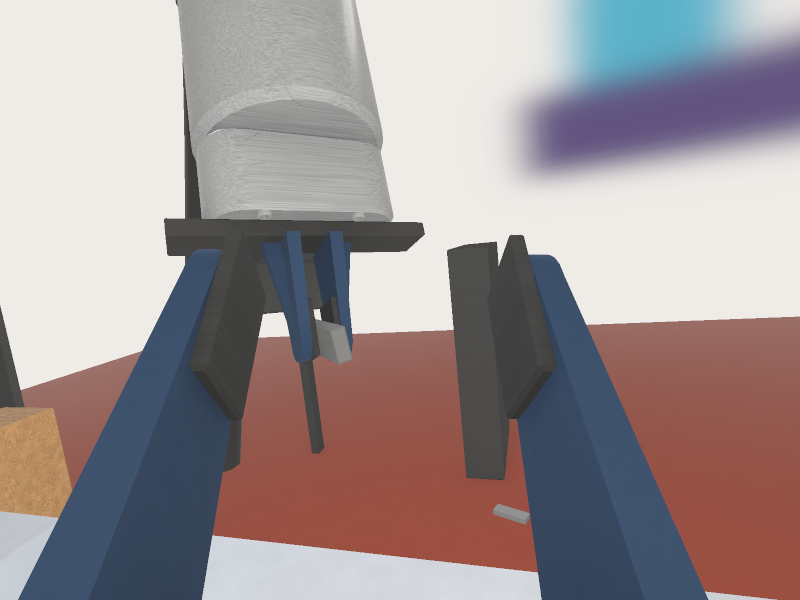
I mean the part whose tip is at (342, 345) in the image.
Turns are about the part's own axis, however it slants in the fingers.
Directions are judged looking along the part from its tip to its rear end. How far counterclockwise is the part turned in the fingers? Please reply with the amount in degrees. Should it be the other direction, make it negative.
+11
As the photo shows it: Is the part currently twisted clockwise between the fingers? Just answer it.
No
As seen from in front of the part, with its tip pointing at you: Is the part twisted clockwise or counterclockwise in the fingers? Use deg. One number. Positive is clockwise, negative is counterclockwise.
-11
